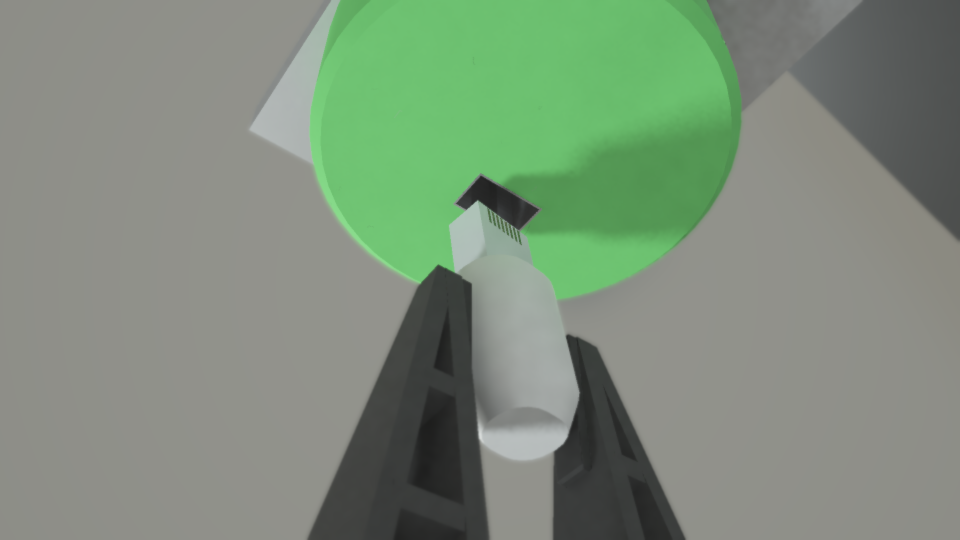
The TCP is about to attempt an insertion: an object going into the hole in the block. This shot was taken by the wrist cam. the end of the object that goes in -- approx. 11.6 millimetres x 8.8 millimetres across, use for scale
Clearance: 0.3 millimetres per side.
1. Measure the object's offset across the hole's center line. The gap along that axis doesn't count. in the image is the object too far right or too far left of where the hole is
too far left
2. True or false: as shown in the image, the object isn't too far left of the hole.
False
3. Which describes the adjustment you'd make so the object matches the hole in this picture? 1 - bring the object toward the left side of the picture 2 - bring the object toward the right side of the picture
2
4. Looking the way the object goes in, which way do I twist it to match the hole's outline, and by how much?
Counterclockwise, 9°
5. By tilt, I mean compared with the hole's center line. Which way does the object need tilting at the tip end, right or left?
Right
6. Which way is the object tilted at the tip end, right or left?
Left
